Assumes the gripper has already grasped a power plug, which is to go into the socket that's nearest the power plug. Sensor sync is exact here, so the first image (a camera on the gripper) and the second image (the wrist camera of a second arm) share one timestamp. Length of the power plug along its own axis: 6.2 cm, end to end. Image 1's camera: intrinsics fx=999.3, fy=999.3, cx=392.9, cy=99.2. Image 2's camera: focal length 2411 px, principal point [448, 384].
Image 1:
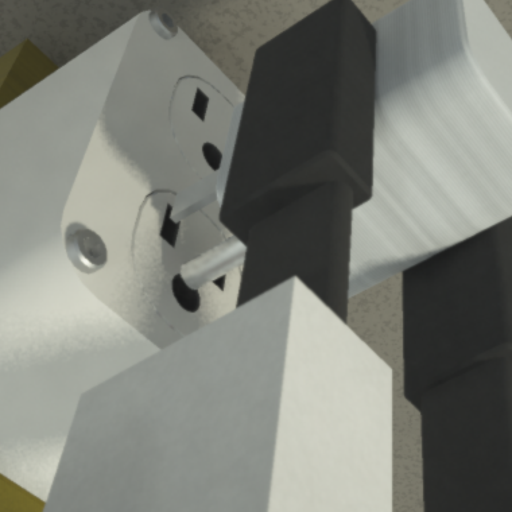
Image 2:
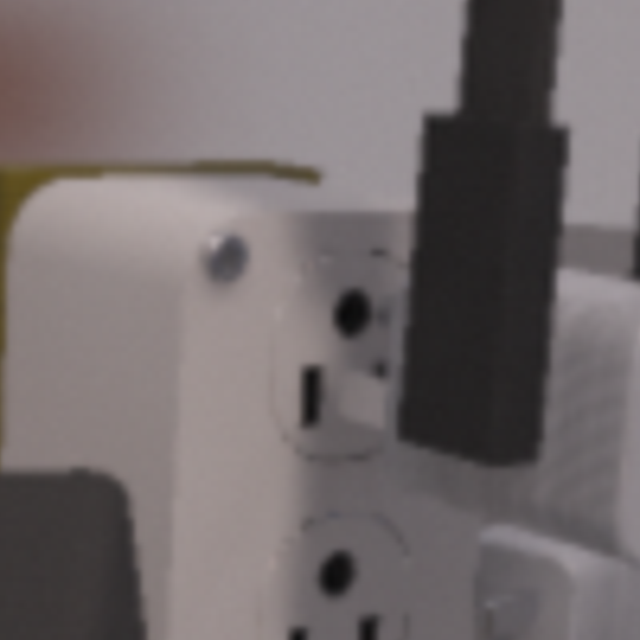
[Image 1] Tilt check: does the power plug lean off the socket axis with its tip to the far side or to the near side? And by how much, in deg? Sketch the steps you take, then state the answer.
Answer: If it were straight, the power plug would be seen about 58° from end-on
It's seen about 58° from end-on
Its back end leans 58 - 58 = 0°
Answer: 0°
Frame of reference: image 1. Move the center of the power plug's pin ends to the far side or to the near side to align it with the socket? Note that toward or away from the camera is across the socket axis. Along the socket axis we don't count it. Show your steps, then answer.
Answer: Image 1: tip at [194, 252], socket at [191, 267]
Image 2: tip at [382, 352], socket at [350, 356]
Let g be the gap along the axis, d the offset away from image 1's camera, and s the offset downward in image 1
s ≈ -2.0 mm
In image 1 it looks 1.6 mm out along the axis: 0.84 g + 0.54 d = 1.6
In image 2 it looks -1.5 mm across the axis (down is positive): 0.95 d - 0.31 s = -1.5
Solving: g = 3.3 mm, d = -2.2 mm
Answer: far side
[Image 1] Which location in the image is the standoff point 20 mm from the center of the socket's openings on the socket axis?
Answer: [283, 215]
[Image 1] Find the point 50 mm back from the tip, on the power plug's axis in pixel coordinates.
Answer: [445, 113]
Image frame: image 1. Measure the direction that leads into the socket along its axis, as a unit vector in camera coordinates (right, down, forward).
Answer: [-0.82, 0.48, 0.31]
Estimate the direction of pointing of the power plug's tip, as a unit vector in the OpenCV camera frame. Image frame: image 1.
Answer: [-0.83, 0.47, 0.30]
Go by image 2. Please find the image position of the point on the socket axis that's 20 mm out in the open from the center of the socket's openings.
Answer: [447, 380]
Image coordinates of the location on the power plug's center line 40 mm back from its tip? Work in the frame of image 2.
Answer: [586, 405]
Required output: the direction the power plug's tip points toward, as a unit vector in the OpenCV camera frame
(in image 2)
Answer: [-0.65, -0.17, 0.74]
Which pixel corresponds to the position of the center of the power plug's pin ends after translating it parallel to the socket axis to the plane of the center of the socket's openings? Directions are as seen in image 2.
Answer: [366, 349]
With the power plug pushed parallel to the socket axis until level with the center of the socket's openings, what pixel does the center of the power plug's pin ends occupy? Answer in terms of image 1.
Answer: [179, 261]
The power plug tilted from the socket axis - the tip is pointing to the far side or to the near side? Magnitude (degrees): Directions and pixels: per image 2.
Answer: far side, 1°
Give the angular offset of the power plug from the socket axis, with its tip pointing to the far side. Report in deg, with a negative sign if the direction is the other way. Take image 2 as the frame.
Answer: +1
